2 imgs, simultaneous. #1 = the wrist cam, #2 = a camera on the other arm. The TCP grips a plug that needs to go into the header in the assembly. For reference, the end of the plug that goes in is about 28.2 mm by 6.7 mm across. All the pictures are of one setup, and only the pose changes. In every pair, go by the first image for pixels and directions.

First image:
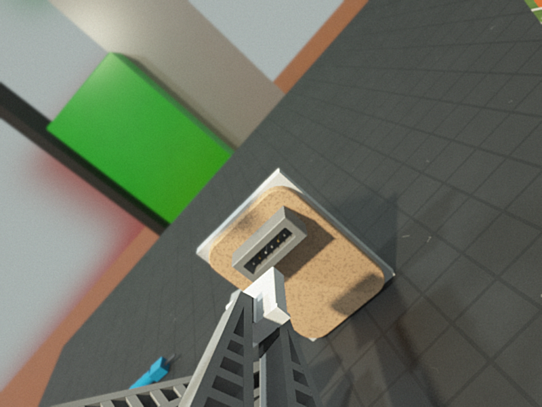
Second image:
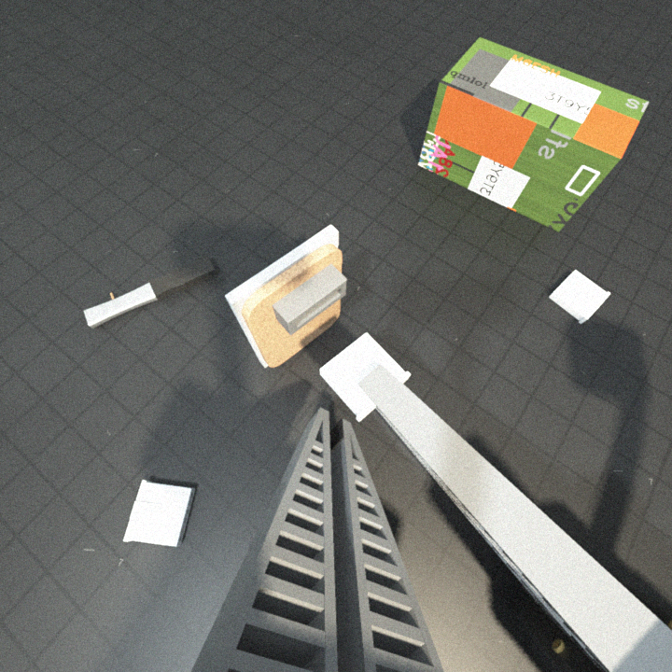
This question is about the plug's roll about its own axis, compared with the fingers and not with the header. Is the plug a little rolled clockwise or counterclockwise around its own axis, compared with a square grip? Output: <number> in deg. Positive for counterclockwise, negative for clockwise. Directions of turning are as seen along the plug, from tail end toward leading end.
-12
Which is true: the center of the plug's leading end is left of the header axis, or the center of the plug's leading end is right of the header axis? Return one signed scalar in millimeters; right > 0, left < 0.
-6.9
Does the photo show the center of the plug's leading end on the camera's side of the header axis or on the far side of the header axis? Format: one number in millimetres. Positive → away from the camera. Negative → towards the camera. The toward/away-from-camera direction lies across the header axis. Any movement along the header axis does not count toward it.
3.2
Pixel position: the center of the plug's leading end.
[254, 291]
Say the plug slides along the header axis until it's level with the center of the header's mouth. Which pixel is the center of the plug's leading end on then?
[254, 257]
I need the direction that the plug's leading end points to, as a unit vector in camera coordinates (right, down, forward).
[-0.03, -0.43, 0.90]
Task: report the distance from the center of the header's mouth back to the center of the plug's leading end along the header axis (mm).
26.3 mm

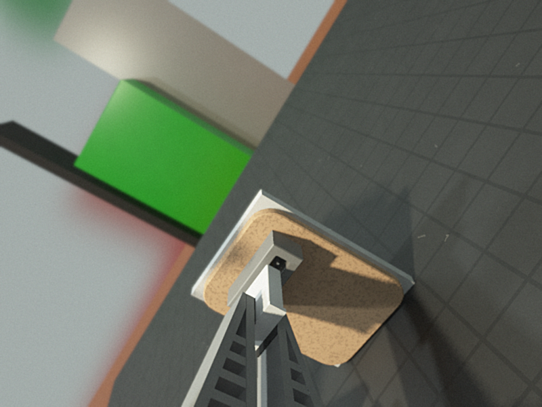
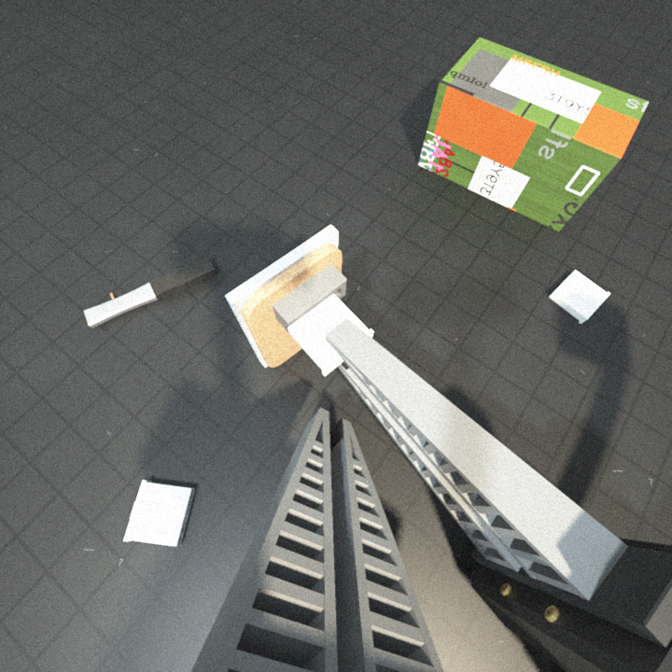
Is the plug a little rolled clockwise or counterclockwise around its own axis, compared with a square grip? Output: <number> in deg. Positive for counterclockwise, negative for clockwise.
0
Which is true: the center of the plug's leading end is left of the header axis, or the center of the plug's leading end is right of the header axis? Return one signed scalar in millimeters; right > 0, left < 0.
-3.8
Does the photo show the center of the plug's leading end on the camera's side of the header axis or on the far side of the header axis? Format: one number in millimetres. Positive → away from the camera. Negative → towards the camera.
3.4
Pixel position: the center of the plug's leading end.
[255, 291]
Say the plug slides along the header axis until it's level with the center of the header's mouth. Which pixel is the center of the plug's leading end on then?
[255, 290]
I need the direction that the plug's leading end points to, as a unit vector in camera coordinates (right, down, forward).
[-0.03, -0.43, 0.90]
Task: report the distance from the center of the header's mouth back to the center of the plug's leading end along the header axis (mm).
0.5 mm

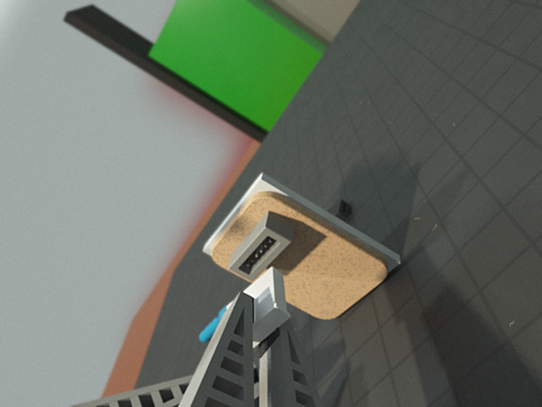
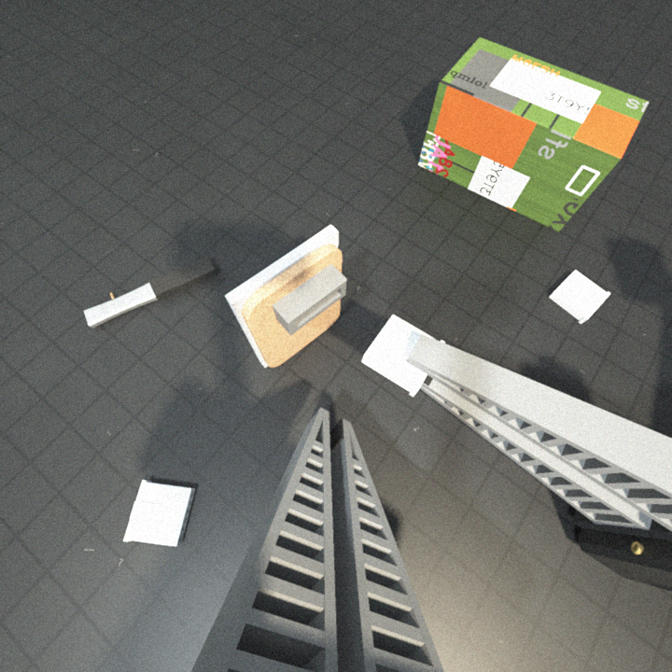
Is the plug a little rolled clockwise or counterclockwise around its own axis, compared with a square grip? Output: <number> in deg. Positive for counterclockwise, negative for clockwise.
-11
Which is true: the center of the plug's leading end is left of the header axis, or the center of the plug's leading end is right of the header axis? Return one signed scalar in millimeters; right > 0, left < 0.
1.8
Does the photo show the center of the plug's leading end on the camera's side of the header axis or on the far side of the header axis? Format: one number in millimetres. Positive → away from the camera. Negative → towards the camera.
-10.4
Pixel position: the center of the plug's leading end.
[254, 291]
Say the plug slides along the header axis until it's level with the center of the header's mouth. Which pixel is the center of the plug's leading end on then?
[265, 241]
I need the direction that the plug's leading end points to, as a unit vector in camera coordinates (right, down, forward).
[-0.03, -0.43, 0.90]
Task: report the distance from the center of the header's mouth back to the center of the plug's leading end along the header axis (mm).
30.7 mm
